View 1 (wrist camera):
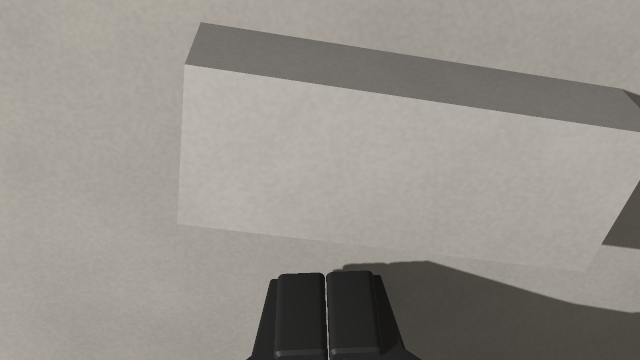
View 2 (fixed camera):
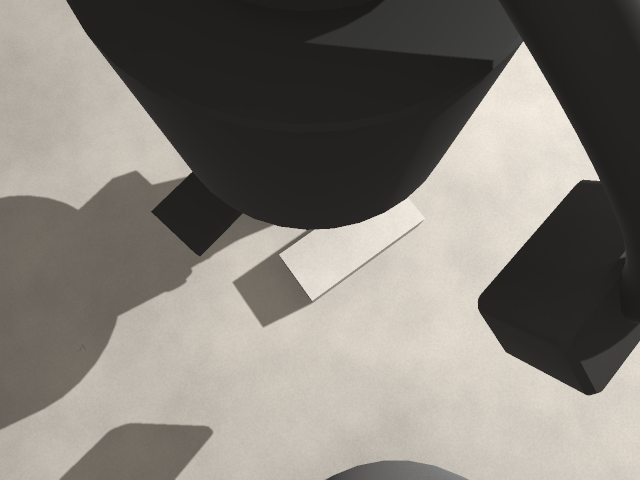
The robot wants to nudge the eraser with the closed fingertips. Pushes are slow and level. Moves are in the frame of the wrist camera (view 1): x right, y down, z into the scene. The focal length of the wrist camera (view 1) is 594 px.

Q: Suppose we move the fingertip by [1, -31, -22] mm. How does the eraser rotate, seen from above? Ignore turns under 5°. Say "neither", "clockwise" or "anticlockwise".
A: clockwise
